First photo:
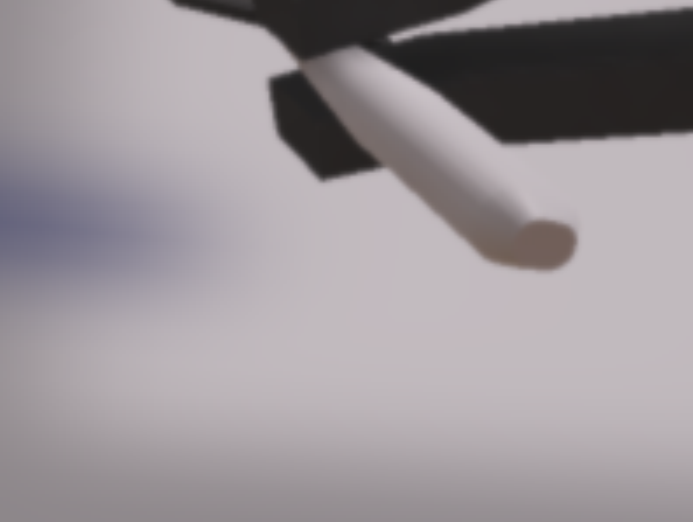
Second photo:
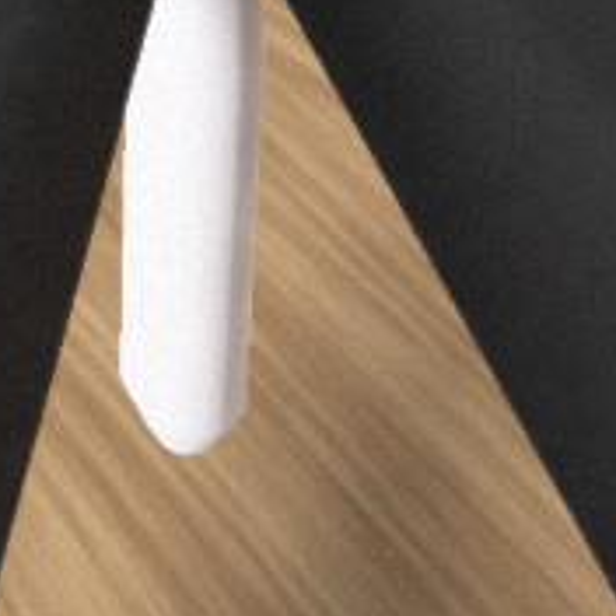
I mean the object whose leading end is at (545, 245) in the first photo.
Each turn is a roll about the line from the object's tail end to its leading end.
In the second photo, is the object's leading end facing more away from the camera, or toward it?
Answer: Away
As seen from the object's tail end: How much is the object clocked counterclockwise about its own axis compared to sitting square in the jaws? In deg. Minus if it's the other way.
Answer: 29
